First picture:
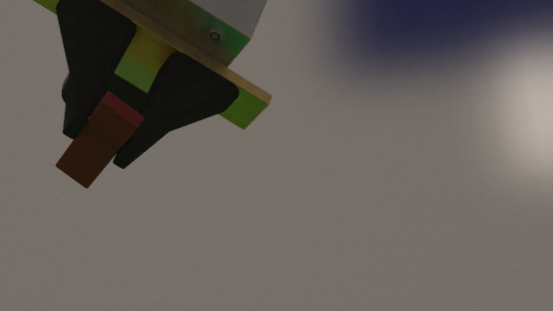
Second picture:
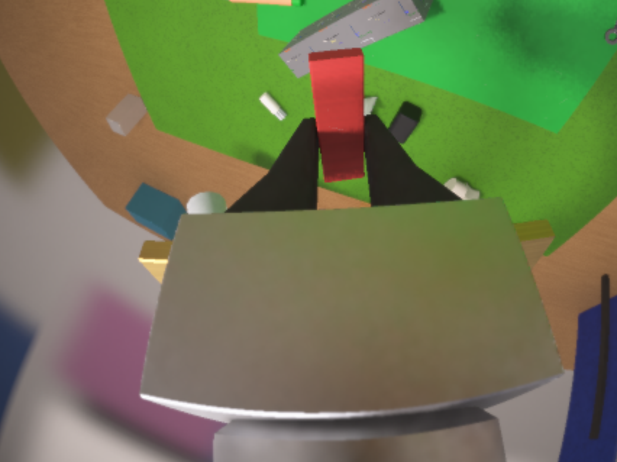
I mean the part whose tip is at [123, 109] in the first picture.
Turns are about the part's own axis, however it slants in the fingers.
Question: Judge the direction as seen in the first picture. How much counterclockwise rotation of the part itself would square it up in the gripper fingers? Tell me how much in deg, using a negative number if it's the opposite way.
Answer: 6
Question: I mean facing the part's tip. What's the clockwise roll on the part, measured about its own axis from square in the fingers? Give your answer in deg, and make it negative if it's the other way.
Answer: 6
